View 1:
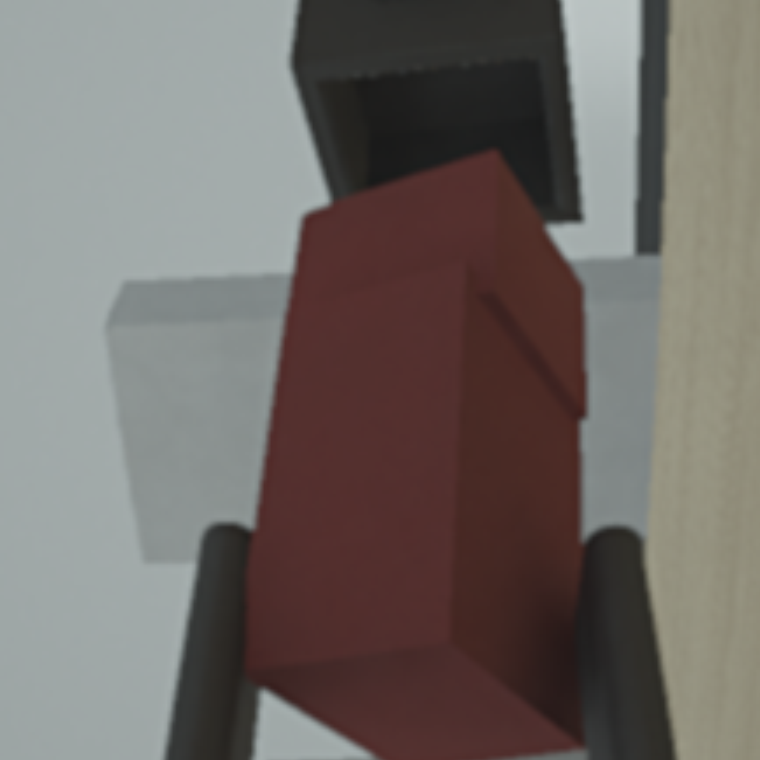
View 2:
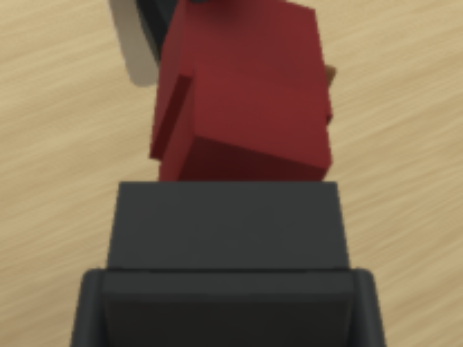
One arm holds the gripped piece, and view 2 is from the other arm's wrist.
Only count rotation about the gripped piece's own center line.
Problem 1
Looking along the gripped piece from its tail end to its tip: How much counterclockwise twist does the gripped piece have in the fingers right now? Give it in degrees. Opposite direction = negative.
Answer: 27.9
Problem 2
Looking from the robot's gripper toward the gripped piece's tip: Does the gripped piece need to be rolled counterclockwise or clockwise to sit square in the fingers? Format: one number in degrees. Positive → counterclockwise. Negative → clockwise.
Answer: -27.9
